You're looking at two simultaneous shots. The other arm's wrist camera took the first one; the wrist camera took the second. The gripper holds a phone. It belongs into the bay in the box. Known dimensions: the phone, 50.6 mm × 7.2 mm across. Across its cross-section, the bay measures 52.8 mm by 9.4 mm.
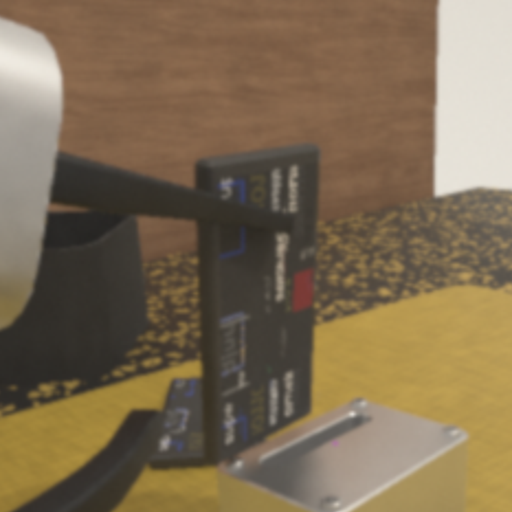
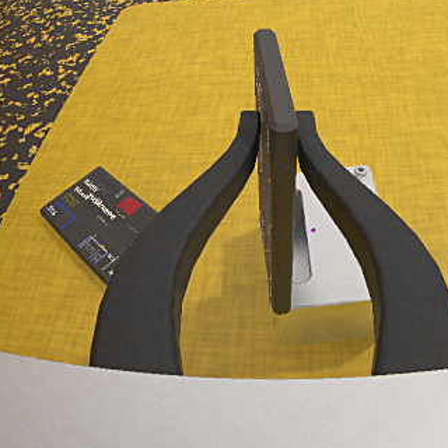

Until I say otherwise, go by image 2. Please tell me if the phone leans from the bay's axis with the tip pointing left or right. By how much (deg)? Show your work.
Tip at (274, 263)
50 mm back along its center line: (273, 180)
If it were straight, that would be at (259, 181)
The difference has a component of 13.7 px right
At about 2.95 px/mm, that's 13.7 / 2.95 = 4.6 mm
Its upper end leans asin(4.6 / 50) = 5° that way, so its tip points left
So: Left, 5°
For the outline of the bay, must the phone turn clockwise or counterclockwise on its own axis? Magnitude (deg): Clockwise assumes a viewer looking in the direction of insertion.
Clockwise, 4°
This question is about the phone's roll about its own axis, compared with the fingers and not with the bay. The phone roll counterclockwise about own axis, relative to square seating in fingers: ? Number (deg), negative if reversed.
7
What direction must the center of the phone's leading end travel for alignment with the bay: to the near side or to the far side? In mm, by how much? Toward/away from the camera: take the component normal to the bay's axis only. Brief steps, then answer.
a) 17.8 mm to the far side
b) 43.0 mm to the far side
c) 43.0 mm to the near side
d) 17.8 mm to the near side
Image 2: tip at (274, 263), bay at (295, 232)
Image 1: tip at (260, 436), bay at (318, 438)
Let g be the gap along the axis, d the offset away from image 2's camera, and s the offset to the right in image 2
s ≈ -10.8 mm
In image 2 it looks -11.8 mm out along the axis: 0.61 g + 0.79 d + 0.03 s = -11.8
In image 1 it looks 1.2 mm out along the axis: 0.91 g + 0.32 d - 0.28 s = 1.2
Solving: g = 4.3 mm, d = -17.8 mm
So: a
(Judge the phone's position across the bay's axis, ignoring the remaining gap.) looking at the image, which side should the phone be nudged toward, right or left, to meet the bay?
right
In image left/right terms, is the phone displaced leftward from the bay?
Yes
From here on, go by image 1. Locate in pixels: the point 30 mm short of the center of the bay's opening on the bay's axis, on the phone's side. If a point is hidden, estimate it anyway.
(315, 358)
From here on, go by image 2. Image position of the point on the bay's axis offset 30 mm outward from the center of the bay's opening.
(290, 187)
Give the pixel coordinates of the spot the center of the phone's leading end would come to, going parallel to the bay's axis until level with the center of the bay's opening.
(275, 268)
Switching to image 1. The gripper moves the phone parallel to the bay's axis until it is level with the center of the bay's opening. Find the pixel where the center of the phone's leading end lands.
(261, 448)
